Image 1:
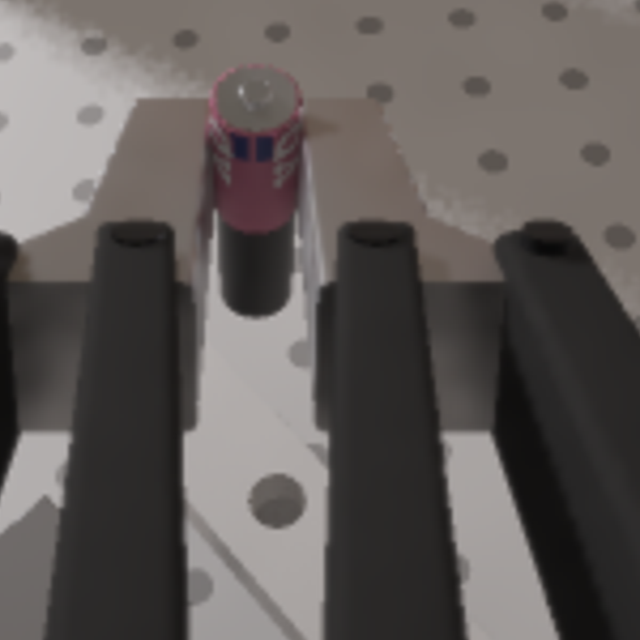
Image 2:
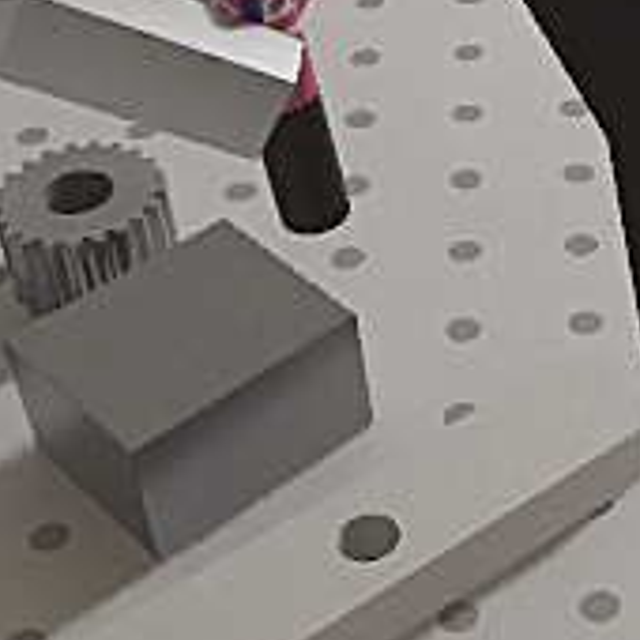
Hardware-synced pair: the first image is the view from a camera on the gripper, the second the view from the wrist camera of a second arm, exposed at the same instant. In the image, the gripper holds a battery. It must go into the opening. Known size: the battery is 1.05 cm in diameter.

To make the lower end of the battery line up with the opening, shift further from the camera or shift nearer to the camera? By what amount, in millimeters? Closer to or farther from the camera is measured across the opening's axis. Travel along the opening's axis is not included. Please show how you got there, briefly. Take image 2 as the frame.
Image 2: tip at (316, 213), opening at (368, 537)
Image 1: tip at (256, 287), opening at (277, 500)
Let g be the gap along the axis, d the offset away from image 2's camera, and s the offset to the right in image 2
s ≈ 0.7 mm
In image 2 it looks 48.3 mm out along the axis: 0.68 g + 0.74 d = 48.3
In image 1 it looks 0.1 mm across the axis (right is positive): -0.99 d - 0.13 s = 0.1
Solving: g = 71.2 mm, d = -0.2 mm
So: Further, 0.2 mm

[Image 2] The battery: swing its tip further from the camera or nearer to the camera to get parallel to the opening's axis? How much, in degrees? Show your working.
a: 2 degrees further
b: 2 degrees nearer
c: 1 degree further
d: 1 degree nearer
If it were straight, the battery would be seen about 52° from end-on
It's seen about 50° from end-on
Its tail end leans 52 - 50 = 2° nearer to the camera, so its tip points further from the camera
So: b

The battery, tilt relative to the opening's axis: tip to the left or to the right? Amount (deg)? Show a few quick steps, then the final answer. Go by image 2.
Tip at (316, 213)
30 mm back along its center line: (269, 52)
If it were straight, that would be at (287, 44)
The difference has a component of 18.6 px to the left
At about 7.41 px/mm, that's 18.6 / 7.41 = 2.5 mm
Its tail end leans asin(2.5 / 30) = 5° that way, so its tip points to the right
So: Right, 5 degrees

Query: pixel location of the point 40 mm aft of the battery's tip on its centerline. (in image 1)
(256, 119)

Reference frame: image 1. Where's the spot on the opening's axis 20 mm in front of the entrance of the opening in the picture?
(272, 453)

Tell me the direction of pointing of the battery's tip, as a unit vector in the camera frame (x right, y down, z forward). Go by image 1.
[0.00, 0.57, 0.82]

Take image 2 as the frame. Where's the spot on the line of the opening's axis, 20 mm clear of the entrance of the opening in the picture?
(353, 456)

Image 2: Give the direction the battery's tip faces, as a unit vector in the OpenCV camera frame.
[0.07, 0.72, 0.69]

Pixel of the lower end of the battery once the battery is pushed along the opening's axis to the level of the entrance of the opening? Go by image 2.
(372, 537)

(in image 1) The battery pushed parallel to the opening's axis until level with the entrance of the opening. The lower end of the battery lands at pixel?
(277, 497)
